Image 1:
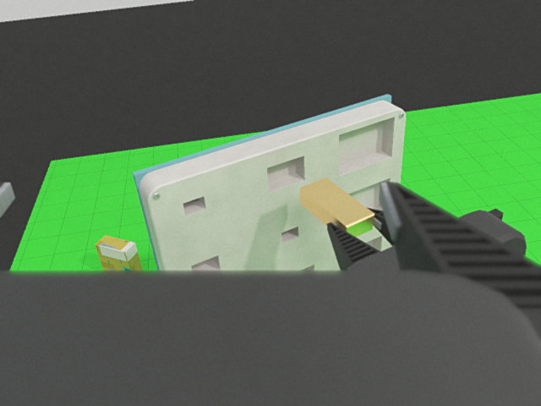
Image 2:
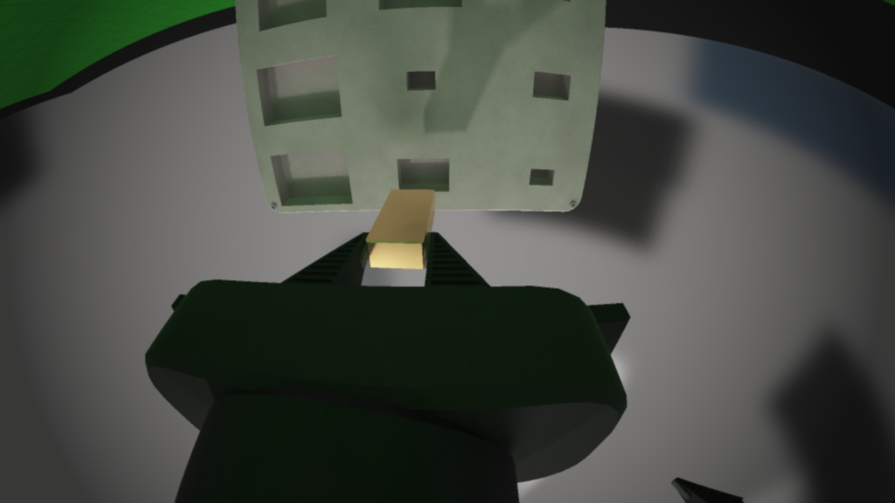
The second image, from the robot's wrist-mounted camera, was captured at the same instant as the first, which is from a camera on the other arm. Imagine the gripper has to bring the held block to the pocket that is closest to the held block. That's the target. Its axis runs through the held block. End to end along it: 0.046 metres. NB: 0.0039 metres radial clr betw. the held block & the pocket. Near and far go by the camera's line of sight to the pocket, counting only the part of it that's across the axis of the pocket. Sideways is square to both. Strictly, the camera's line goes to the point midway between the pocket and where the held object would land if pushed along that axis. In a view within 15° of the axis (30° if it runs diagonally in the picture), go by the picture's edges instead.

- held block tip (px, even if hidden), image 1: [312, 189]
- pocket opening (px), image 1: [286, 174]
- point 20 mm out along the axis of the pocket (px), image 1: [302, 188]
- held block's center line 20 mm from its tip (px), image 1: [332, 205]
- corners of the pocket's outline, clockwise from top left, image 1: [266, 168], [304, 155], [305, 180], [269, 193]
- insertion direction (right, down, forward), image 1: [-0.47, -0.47, 0.74]
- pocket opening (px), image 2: [423, 175]
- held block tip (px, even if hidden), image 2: [413, 200]
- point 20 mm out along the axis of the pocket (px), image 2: [421, 190]
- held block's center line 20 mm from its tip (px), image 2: [406, 220]
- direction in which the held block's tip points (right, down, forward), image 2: [0.05, -0.53, 0.85]
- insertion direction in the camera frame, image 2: [0.00, -0.56, 0.83]
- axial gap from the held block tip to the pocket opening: 27.0 mm
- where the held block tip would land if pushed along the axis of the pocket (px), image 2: [418, 178]
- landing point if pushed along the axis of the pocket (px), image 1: [290, 170]
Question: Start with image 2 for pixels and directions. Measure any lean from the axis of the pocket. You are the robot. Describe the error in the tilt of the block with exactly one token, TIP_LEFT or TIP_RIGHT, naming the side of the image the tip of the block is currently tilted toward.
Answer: TIP_RIGHT
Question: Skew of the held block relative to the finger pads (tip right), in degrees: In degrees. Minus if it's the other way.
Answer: 2.7
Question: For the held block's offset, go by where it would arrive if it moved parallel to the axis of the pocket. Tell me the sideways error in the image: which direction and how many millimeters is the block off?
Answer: Left, 2.6 mm
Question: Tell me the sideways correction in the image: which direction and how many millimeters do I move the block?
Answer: Right, 2.6 mm
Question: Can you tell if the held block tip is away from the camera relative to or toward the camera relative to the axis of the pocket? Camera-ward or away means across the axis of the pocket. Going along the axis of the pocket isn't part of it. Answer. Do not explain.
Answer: away
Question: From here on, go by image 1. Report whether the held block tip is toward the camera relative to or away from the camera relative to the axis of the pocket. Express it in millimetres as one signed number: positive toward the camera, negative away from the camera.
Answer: -0.5
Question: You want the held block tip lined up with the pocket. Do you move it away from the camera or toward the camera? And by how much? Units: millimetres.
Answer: 0.5 mm toward
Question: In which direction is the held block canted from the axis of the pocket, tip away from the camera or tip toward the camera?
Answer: toward
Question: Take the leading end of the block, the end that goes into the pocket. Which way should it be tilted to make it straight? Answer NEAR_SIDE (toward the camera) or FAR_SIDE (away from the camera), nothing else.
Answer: FAR_SIDE
